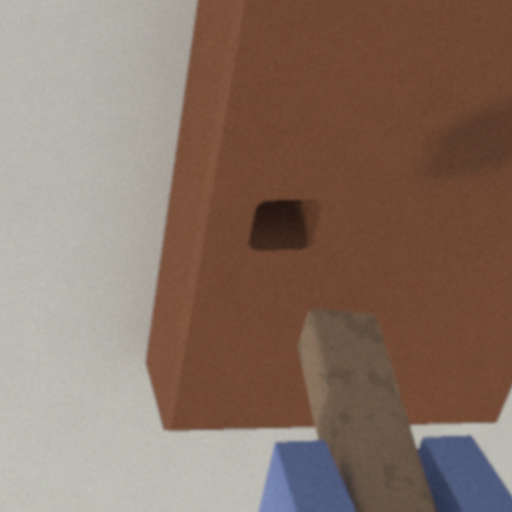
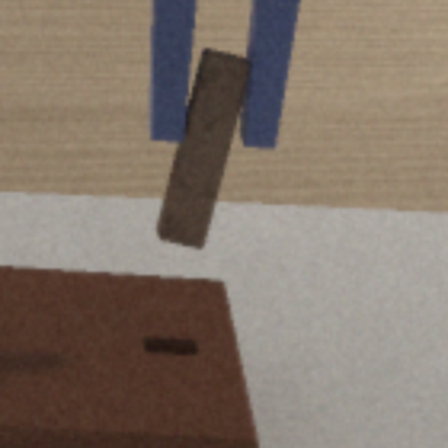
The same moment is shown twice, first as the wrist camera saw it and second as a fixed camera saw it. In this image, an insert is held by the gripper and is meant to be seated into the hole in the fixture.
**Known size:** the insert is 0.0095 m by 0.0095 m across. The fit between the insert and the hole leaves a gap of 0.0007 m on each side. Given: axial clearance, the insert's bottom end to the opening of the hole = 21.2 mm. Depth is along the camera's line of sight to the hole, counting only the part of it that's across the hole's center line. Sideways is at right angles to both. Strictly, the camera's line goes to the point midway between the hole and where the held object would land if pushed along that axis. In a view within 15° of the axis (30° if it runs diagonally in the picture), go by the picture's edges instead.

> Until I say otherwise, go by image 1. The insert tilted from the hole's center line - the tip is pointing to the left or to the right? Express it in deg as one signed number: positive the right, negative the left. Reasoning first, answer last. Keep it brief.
Tip at [336, 330]
20 mm back along its center line: [370, 461]
If it were straight, that would be at [399, 454]
The difference has a component of 29.4 px to the left
At about 8.15 px/mm, that's 29.4 / 8.15 = 3.6 mm
Its rear end leans asin(3.6 / 20) = 10° that way, so its tip points to the right
=> 10
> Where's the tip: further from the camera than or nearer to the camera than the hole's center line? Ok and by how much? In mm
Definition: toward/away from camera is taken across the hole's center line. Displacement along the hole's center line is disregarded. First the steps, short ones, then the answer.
Image 1: tip at [336, 330], hole at [284, 225]
Image 2: tip at [179, 241], hole at [170, 345]
Let g be the gap along the axis, d the offset away from image 1's camera, and s the offset to the right in image 1
s ≈ -0.3 mm
In image 1 it looks 15.9 mm out along the axis: 0.72 g + 0.69 d = 15.9
In image 2 it looks 20.6 mm out along the axis: 0.96 g + 0.24 d - 0.16 s = 20.6
Solving: g = 21.2 mm, d = 1.0 mm
=> Further, 1.0 mm
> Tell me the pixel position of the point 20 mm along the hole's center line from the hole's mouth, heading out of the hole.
[332, 319]
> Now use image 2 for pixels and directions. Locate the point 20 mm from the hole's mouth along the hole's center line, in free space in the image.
[179, 248]
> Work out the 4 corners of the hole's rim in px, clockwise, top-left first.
[142, 336], [196, 339], [199, 355], [143, 352]
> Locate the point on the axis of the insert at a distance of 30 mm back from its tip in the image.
[217, 95]
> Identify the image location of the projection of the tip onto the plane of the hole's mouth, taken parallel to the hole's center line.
[169, 344]
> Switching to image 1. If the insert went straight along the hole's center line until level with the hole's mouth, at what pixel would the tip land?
[284, 229]
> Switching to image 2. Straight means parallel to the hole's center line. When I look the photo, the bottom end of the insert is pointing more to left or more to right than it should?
left
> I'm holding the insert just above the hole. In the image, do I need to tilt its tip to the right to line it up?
Yes
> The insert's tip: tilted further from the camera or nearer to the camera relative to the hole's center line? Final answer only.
Nearer
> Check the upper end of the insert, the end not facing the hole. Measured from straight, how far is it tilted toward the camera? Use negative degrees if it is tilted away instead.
-5°
